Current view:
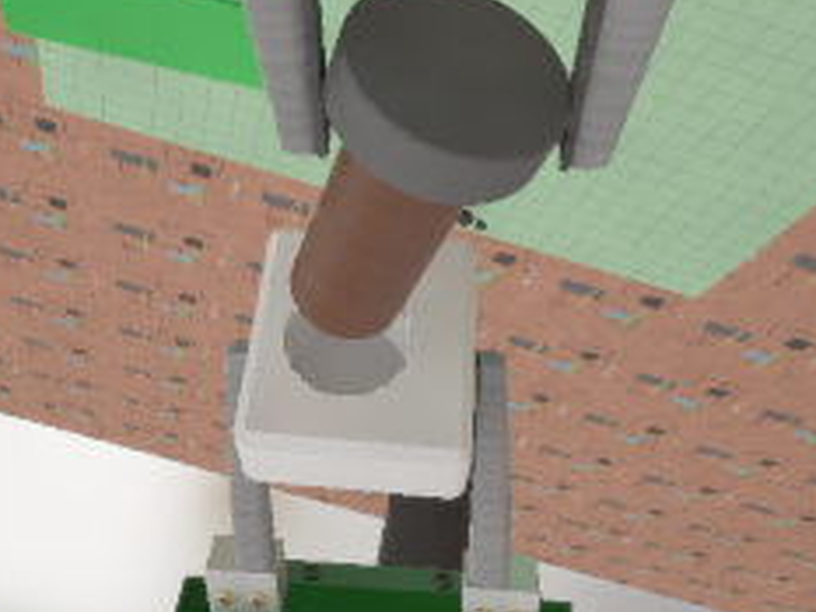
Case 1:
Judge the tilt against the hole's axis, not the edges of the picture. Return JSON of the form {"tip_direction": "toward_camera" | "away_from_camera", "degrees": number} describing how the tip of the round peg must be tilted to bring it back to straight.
{"tip_direction": "toward_camera", "degrees": 2}

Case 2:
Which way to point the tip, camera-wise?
Toward the camera.

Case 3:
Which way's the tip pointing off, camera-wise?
Away from the camera.

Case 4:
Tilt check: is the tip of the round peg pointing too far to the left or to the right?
left

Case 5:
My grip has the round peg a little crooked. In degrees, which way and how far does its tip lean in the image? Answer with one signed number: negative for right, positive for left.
16°
